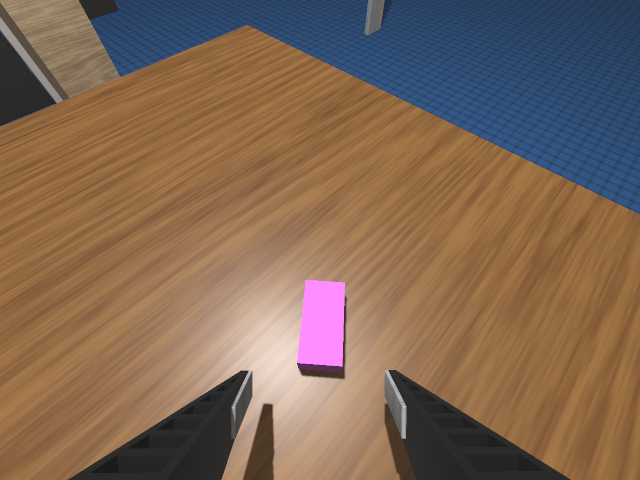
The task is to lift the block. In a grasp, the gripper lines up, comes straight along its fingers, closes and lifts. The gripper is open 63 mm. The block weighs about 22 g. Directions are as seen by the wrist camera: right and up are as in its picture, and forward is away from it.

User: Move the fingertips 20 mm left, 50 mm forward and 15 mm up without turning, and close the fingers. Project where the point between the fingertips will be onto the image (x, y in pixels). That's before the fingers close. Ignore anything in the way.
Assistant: (287, 322)

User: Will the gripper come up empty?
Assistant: Yes

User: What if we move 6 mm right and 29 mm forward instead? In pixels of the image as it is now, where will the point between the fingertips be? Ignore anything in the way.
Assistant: (329, 359)

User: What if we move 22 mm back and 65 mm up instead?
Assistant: (318, 249)
